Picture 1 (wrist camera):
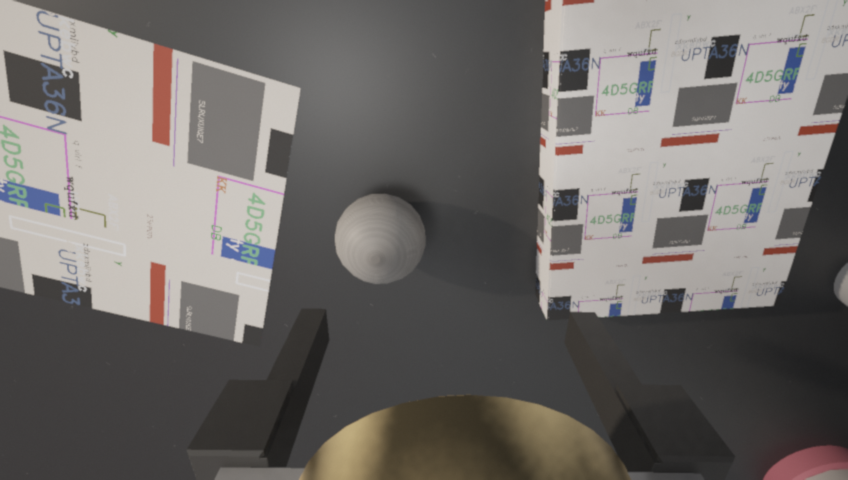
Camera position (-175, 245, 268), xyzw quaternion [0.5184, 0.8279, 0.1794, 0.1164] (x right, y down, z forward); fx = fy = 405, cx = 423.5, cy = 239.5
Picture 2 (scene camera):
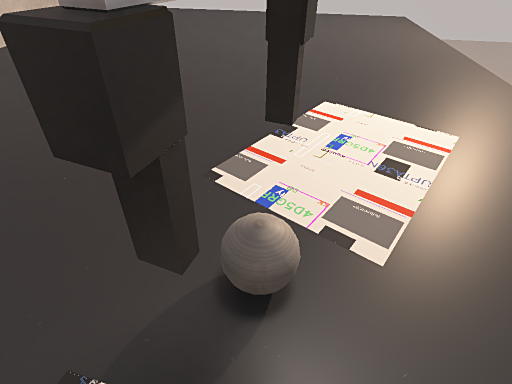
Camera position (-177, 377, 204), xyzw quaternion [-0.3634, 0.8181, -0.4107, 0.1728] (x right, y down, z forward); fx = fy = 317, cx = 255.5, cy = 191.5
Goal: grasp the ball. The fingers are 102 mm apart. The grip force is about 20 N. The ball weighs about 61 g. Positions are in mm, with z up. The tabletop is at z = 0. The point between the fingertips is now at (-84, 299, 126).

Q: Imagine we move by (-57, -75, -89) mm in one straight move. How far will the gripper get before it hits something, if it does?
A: All the way

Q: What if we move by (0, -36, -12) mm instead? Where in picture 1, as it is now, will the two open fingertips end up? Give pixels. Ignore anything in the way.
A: (255, 278) and (488, 281)

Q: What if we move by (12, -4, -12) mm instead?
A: (317, 325) and (537, 328)

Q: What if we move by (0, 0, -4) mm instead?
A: (329, 319) and (564, 322)

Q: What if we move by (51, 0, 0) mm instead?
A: (290, 403) and (505, 406)
